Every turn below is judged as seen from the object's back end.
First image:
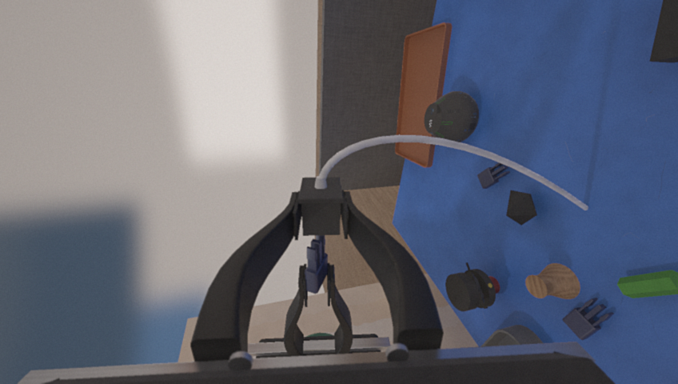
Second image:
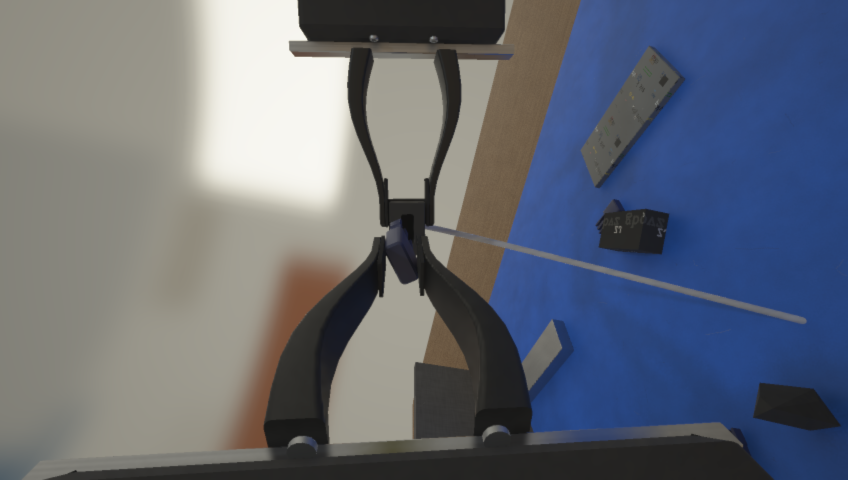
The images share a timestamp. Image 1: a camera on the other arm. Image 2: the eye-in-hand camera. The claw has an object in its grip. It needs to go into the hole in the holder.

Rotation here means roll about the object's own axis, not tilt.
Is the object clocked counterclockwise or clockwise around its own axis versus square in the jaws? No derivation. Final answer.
counterclockwise
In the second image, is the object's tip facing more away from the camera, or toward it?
away
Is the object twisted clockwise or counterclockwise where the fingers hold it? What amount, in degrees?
counterclockwise, 24°
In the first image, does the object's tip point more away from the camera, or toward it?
toward
